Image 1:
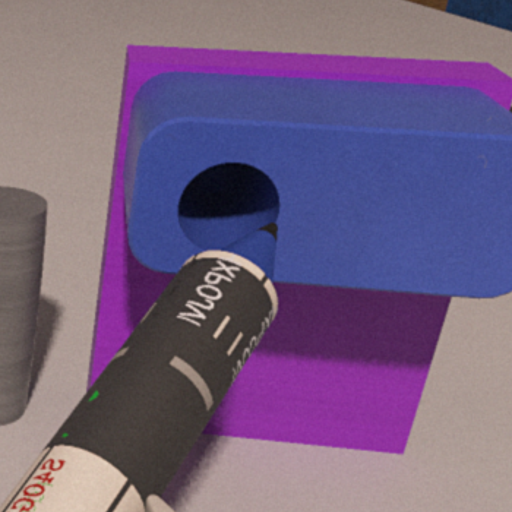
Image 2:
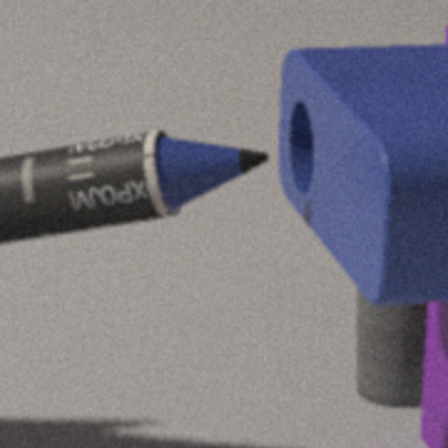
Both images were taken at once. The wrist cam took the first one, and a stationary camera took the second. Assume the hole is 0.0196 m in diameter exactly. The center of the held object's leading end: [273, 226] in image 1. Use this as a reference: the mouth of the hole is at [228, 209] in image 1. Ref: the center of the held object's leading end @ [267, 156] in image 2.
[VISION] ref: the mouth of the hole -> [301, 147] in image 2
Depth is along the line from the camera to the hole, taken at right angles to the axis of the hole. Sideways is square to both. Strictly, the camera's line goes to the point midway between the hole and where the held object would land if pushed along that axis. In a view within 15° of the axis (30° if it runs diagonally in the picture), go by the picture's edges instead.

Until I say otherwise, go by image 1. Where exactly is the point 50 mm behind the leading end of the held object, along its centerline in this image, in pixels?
[157, 392]
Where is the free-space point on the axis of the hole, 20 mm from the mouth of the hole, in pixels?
[241, 248]
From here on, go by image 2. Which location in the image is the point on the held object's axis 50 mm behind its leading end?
[45, 193]
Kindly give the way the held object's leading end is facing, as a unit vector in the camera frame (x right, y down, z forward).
[0.96, -0.11, -0.25]
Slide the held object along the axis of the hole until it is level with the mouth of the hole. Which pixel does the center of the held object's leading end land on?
[310, 155]
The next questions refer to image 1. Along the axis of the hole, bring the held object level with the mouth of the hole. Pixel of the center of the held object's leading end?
[265, 208]
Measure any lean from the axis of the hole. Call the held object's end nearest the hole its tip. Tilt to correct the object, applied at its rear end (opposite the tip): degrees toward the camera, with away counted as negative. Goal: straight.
2°
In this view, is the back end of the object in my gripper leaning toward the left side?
Yes
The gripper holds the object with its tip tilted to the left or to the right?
The tip is tilted to the right.
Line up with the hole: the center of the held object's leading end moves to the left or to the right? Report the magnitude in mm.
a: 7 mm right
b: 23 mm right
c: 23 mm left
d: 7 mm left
d
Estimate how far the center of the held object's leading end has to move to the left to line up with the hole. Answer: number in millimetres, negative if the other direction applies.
+7
